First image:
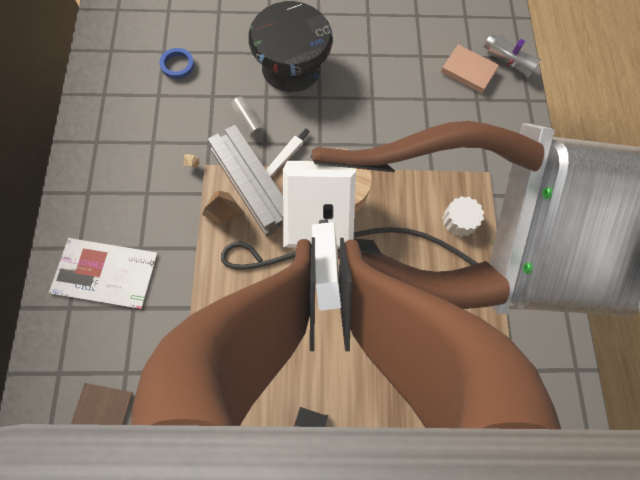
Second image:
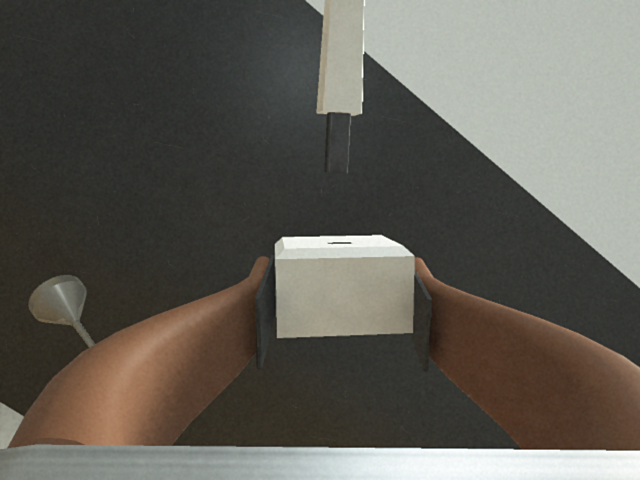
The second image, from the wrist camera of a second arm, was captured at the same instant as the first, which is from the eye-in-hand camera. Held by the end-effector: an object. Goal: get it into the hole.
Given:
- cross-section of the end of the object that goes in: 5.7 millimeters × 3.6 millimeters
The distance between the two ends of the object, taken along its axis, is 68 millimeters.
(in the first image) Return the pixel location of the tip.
x=324, y=226
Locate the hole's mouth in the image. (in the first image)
x=328, y=211
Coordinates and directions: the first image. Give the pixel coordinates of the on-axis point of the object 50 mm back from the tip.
x=326, y=271
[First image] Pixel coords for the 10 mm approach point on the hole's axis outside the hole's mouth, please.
x=327, y=218
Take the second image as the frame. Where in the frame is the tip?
x=336, y=172
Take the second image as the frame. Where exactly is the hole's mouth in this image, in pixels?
x=339, y=243
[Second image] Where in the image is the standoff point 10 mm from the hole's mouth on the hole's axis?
x=339, y=204
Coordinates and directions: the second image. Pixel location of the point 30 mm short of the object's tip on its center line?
x=341, y=52
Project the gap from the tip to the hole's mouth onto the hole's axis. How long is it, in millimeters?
18.2 mm
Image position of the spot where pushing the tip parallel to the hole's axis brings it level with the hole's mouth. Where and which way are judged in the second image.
x=336, y=242
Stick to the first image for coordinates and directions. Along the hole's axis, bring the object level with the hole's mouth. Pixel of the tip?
x=325, y=213
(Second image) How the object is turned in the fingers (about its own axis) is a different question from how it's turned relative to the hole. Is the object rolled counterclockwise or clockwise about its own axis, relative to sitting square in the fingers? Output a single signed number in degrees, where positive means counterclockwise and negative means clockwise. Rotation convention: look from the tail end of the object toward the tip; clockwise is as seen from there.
+8
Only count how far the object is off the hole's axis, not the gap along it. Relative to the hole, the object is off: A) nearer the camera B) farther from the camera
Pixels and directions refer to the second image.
B
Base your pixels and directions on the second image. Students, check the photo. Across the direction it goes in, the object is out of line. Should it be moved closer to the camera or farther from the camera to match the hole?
Closer
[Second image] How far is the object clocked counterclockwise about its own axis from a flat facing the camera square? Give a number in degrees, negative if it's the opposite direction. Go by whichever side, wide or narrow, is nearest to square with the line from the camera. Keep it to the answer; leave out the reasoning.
+15
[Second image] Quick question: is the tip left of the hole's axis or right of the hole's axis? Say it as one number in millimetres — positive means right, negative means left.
-0.9
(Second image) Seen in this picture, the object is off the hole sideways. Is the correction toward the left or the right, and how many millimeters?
Toward the right, 0.9 mm
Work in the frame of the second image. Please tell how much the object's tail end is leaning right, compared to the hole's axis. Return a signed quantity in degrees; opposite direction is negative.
+3
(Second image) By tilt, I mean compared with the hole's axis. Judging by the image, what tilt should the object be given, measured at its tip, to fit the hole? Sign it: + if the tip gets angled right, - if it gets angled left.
3°
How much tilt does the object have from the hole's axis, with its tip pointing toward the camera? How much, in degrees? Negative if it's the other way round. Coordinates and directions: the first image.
-3
